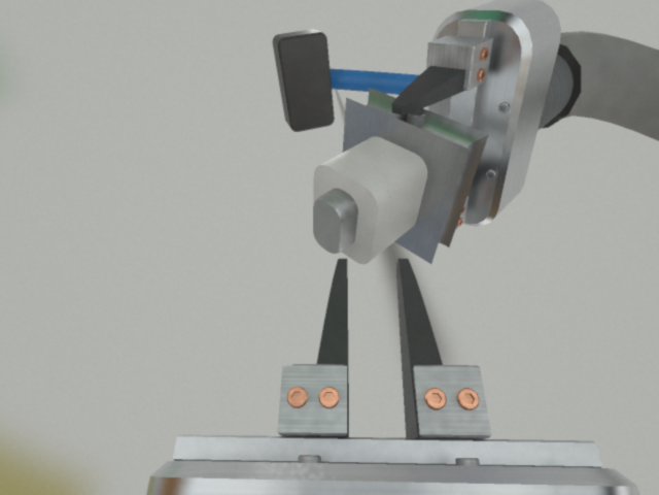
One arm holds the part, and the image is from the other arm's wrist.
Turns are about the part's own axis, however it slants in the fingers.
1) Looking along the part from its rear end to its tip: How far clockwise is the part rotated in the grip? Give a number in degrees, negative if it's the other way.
-9
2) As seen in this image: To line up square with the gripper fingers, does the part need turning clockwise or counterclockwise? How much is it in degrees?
9° counterclockwise
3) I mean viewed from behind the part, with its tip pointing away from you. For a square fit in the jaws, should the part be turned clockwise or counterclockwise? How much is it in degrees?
9° clockwise
